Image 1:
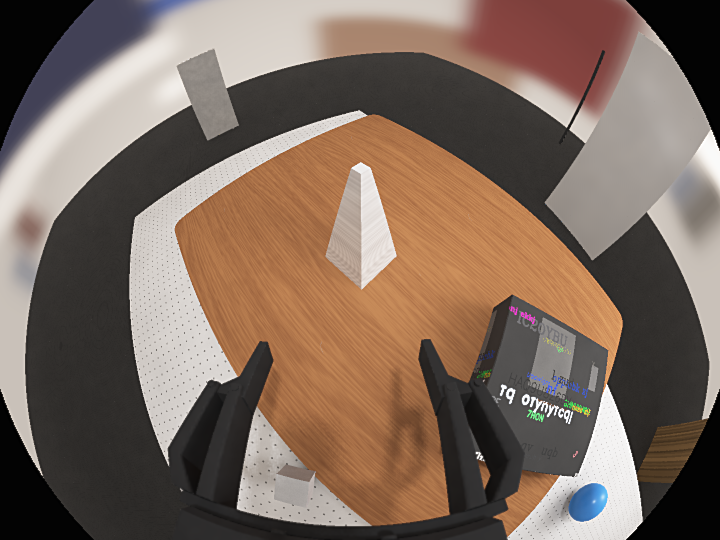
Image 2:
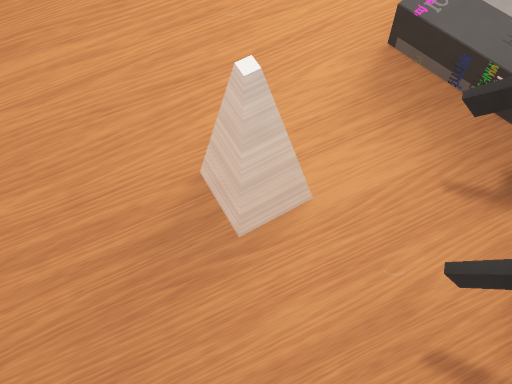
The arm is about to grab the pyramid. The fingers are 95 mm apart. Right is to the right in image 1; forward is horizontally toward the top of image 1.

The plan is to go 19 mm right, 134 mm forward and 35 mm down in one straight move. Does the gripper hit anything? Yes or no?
No
